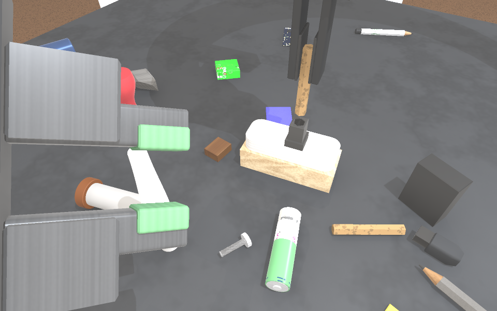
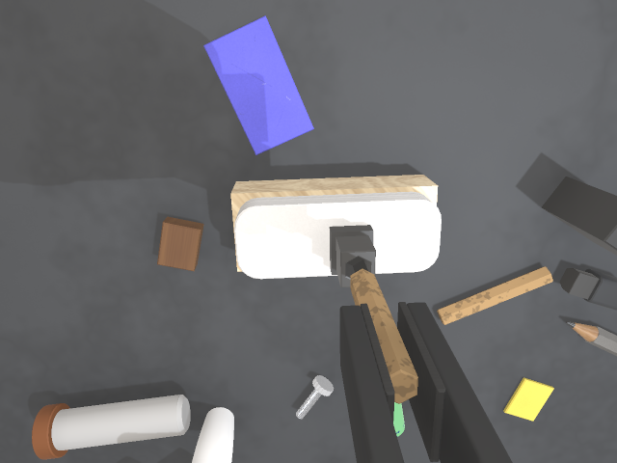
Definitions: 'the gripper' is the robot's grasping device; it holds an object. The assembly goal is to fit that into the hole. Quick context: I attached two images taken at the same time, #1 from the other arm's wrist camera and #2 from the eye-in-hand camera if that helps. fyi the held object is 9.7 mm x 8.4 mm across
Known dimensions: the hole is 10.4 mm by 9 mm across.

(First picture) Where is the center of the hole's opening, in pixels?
(299, 121)
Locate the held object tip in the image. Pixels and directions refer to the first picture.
(300, 113)
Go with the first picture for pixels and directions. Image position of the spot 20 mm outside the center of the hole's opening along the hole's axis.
(301, 103)
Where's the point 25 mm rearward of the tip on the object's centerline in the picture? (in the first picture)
(303, 88)
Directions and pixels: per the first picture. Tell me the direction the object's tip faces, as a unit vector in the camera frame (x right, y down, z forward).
[0.00, 0.68, 0.73]
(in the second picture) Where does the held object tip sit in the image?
(362, 280)
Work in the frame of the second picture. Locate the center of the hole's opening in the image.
(358, 269)
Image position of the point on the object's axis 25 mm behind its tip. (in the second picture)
(374, 315)
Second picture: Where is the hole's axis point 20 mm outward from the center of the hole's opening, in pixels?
(366, 293)
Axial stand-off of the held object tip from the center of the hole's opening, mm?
9.7 mm
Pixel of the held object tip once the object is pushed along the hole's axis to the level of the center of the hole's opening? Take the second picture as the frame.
(358, 269)
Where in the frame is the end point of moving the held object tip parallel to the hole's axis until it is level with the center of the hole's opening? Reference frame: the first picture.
(299, 121)
